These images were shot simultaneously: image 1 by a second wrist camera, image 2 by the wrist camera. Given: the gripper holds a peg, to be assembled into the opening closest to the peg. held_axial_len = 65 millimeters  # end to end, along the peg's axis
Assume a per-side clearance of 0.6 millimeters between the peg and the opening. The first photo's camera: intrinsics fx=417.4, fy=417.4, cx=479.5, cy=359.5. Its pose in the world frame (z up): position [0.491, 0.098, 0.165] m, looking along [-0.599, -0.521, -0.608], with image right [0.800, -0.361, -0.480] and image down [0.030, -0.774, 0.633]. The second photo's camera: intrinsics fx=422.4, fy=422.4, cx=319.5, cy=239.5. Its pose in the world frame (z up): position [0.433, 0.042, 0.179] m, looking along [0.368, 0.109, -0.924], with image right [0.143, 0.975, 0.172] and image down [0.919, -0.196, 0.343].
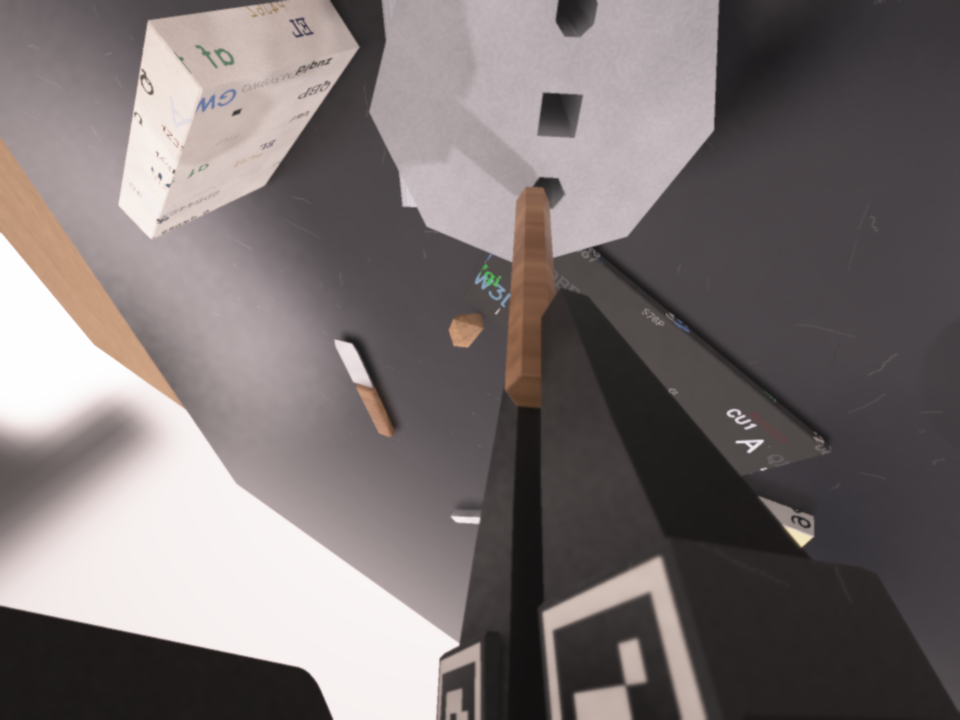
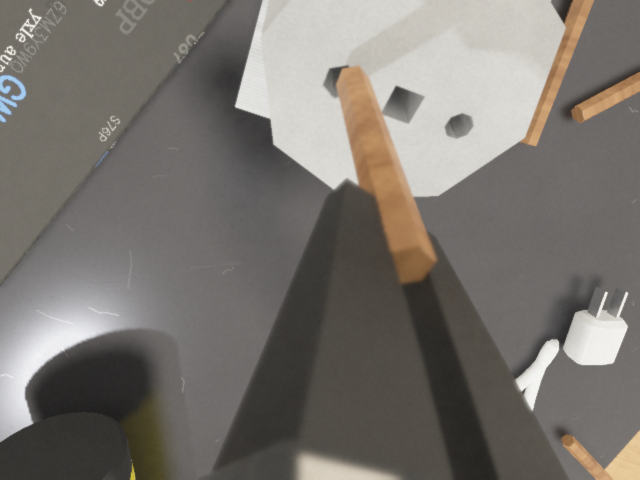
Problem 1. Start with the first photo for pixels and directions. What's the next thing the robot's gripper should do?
Swing the peg's tail end 3° right and 3° to the far side, pivoting on its leading end. Move the peg 0.0038 m right and 0.0023 m to the far side. Then guide it straight in.
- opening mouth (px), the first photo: [546, 193]
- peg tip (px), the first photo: [532, 201]
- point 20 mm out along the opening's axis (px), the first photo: [553, 233]
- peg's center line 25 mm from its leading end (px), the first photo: [532, 252]
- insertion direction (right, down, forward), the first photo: [0.02, -0.74, 0.68]
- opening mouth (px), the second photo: [340, 82]
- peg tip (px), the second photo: [352, 81]
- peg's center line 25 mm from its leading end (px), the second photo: [367, 129]
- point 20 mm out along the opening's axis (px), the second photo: [344, 121]
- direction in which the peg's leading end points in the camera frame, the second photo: [-0.07, -0.69, 0.72]
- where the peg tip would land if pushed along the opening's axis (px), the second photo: [350, 69]
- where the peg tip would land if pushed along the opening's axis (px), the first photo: [531, 189]
